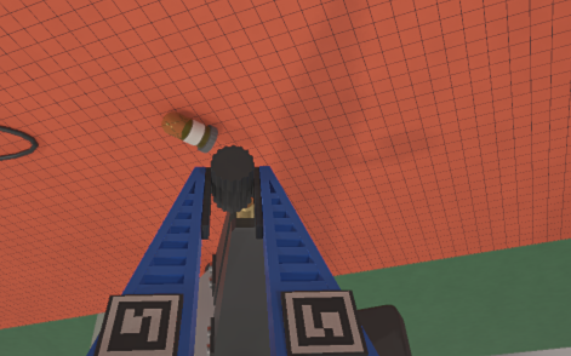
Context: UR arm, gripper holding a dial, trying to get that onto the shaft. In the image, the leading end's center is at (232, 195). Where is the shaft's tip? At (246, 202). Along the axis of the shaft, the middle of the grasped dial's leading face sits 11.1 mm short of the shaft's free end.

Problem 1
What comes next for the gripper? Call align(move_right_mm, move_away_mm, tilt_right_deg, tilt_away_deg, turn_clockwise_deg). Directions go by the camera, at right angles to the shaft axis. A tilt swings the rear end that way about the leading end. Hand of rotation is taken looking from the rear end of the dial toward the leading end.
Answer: align(5.0, 3.8, 0, 0, 0)
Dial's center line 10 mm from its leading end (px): (232, 179)
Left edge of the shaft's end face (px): (239, 202)
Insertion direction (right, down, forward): [-0.04, 0.69, 0.72]
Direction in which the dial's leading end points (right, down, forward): [-0.04, 0.69, 0.72]
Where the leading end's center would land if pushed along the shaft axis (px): (232, 211)
